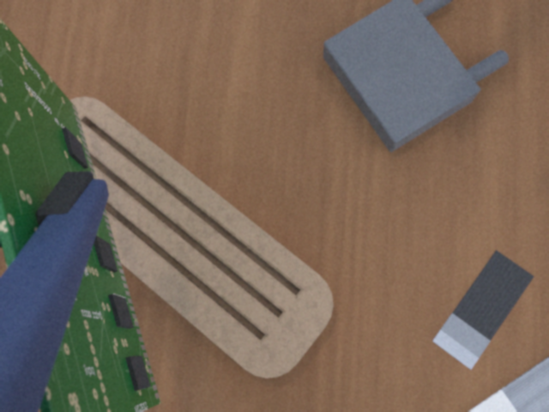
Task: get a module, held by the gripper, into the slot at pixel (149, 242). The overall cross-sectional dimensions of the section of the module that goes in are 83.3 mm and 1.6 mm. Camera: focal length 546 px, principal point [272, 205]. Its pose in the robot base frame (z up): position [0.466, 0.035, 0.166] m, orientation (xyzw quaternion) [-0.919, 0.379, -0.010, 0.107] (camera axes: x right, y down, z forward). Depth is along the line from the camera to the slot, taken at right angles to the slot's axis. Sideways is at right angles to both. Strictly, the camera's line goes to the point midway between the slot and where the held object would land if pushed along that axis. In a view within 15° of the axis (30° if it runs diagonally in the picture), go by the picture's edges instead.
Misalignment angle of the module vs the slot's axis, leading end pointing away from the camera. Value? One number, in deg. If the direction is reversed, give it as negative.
+1.2

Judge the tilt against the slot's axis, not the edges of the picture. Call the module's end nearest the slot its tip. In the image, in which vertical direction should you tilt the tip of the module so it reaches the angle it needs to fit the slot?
Up

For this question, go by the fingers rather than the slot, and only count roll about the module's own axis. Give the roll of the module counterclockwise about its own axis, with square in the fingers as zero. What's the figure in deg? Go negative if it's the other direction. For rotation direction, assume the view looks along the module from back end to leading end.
+18.5

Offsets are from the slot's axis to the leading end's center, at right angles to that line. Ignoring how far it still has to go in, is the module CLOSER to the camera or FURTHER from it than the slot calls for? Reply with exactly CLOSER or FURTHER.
FURTHER

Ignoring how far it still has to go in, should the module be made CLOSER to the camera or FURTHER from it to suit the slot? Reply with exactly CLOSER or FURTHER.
CLOSER

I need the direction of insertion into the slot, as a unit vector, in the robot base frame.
[0.00, 0.00, -1.00]

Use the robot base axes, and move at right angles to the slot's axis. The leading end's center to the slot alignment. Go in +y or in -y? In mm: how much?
-y, 2.3 mm

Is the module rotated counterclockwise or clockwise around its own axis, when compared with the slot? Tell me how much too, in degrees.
Clockwise, 31.1°

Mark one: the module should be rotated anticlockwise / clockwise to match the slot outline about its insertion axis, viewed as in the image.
anticlockwise

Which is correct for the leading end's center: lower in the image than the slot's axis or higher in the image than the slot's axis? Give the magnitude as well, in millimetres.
Lower, 4.8 mm

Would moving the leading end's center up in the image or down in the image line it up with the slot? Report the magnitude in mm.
Up, 4.8 mm

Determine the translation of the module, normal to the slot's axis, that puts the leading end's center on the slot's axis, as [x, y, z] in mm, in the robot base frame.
[6.2, -2.3, 0.0]

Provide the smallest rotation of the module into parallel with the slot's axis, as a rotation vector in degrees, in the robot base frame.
[0, -4, 0]
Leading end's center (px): [113, 246]
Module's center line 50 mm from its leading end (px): [27, 193]
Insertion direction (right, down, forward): [0.06, 0.20, 0.98]
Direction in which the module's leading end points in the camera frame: [0.02, 0.26, 0.97]
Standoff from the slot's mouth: 12.9 mm
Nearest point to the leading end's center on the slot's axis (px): [136, 235]
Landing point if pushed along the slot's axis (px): [128, 252]
